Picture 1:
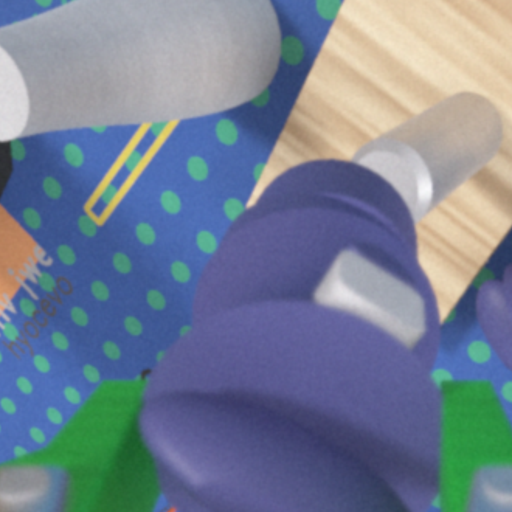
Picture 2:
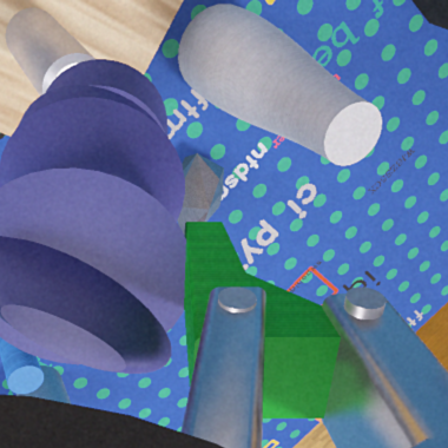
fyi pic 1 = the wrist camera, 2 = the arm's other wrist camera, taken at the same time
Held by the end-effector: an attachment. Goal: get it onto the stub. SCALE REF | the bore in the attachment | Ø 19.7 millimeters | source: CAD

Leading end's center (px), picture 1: (332, 245)
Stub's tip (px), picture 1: (384, 188)
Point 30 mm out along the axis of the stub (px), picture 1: (322, 232)
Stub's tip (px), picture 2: (78, 90)
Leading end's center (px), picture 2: (103, 123)
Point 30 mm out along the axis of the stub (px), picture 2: (111, 130)
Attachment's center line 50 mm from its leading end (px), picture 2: (85, 227)
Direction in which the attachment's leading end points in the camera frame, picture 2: [0.00, -0.56, 0.83]
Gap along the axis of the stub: 30.3 mm
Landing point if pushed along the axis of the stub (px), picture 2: (70, 84)
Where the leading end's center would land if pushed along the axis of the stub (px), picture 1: (393, 199)
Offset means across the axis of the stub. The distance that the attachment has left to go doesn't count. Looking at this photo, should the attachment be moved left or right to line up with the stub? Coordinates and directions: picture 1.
It should be moved left.
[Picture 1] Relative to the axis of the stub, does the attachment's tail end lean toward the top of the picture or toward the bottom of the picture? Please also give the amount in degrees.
Down, 1 deg
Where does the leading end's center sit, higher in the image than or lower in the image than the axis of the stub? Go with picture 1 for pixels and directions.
Lower
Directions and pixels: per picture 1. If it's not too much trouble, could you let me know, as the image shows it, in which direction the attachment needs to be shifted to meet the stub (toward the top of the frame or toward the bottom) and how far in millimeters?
Toward the top of the frame, 2.0 mm
